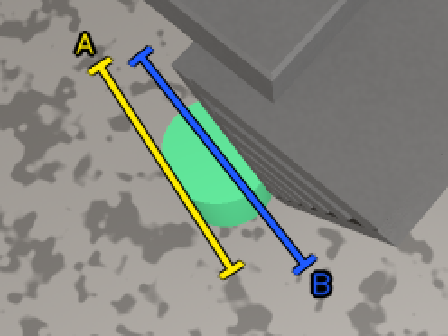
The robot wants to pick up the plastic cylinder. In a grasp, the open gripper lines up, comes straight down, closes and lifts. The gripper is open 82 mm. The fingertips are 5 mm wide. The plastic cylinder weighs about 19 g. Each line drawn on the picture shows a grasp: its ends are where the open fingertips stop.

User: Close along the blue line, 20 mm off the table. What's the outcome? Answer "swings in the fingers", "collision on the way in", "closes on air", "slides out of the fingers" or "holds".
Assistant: holds
